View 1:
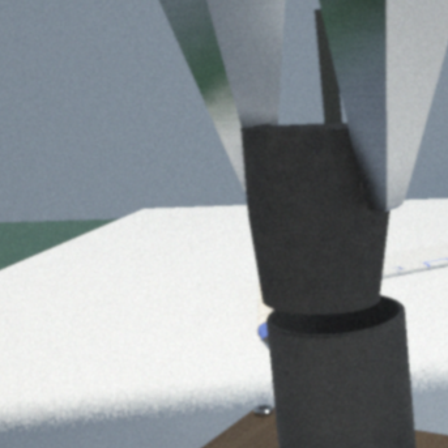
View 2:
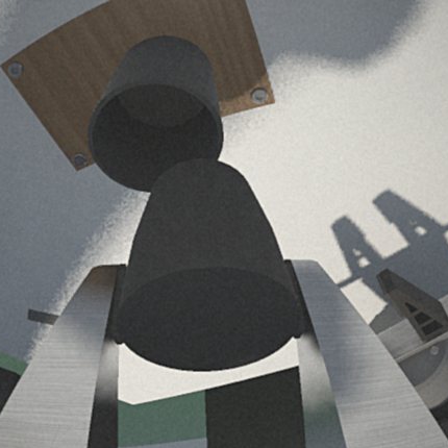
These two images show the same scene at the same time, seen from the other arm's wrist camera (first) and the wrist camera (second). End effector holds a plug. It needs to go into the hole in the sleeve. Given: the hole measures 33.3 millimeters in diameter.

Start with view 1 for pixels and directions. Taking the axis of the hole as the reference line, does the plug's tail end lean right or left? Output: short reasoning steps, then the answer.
Leading end at (320, 298)
30 mm back along its center line: (317, 171)
If it were straight, that would be at (309, 172)
The difference has a component of 8.5 px right
At about 4.35 px/mm, that's 8.5 / 4.35 = 2.0 mm
Its tail end leans asin(2.0 / 30) = 4° that way, so its leading end points left
Answer: Right

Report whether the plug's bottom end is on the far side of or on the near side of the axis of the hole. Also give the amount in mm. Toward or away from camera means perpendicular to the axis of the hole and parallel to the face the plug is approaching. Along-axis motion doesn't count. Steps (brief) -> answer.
View 1: leading end at (320, 298), hole at (335, 312)
View 2: leading end at (201, 203), hole at (154, 141)
Let g be the gap along the axis, d the offset away from view 1's camera, and s the offset to the right in view 1
s ≈ -3.2 mm
In view 1 it looks 3.4 mm out along the axis: 0.95 g + 0.31 d = 3.4
In view 2 it looks 14.5 mm across the axis (right is positive): -0.88 d + 0.48 s = 14.5
Solving: g = 9.5 mm, d = -18.2 mm
Answer: 18.2 mm to the near side

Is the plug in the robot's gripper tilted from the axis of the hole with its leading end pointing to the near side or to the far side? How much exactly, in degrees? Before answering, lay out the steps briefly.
If it were straight, the plug would be seen about 73° from end-on
It's seen about 76° from end-on
Its tail end leans 76 - 73 = 3° to the far side, so its leading end points to the near side
Answer: 3° to the near side

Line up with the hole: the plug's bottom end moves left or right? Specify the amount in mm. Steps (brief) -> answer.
Leading end at (320, 298), hole at (335, 312)
Gap along the axis ≈ 9.4 mm
Pushed straight in, it lands at (324, 337)
Its miss has a component of 13.0 px left
Scale that way ≈ 4.06 px/mm
Offset = 13.0 / 4.06 = 3.2 mm
Answer: 3.2 mm right
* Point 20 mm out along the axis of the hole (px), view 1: (328, 236)
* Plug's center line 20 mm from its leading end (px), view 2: (204, 255)
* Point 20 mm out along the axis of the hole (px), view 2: (148, 187)
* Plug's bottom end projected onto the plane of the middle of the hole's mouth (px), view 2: (200, 182)
